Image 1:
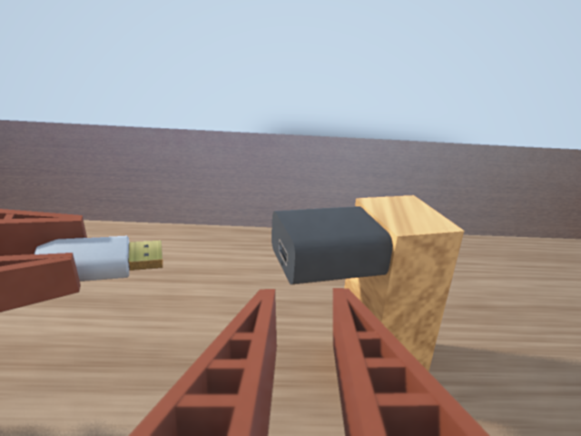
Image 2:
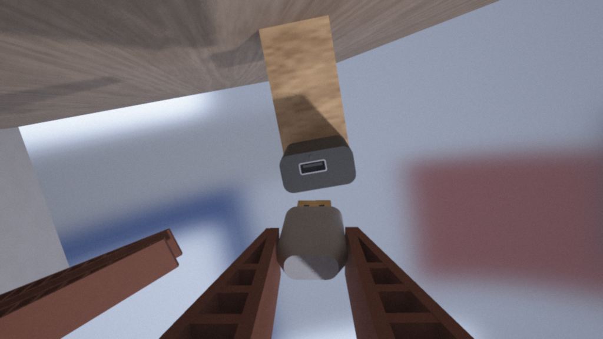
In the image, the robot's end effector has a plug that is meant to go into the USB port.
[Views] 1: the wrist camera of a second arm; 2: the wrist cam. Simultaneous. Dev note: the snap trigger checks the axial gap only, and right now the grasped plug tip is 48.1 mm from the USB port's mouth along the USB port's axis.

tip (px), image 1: (162, 254)
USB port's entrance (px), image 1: (283, 252)
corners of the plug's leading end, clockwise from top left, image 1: (161, 239), (162, 259), (163, 268), (161, 249)
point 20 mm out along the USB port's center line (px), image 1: (235, 256)
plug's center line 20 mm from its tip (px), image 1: (105, 257)
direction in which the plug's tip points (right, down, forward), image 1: [0.95, -0.04, 0.31]
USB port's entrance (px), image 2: (312, 167)
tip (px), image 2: (314, 205)
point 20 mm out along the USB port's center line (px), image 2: (312, 177)
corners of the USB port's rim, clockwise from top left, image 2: (299, 164), (324, 160), (325, 169), (301, 173)
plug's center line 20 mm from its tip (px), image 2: (313, 229)
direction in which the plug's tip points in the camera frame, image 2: [0.06, -0.26, 0.96]
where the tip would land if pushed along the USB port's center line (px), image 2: (314, 174)
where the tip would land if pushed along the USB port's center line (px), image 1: (283, 244)
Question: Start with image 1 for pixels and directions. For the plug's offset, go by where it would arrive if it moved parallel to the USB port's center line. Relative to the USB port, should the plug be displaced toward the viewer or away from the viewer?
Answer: Away from the viewer
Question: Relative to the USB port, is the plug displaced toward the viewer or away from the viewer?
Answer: Toward the viewer
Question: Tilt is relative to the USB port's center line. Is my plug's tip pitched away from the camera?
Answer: Yes.
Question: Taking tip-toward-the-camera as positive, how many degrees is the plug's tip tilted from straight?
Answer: -2.3 degrees
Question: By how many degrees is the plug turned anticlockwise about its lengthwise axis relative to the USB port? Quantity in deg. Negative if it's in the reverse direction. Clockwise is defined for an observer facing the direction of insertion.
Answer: -9.2
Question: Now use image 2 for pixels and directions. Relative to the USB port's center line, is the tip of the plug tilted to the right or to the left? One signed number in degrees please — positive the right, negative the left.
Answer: 1.3
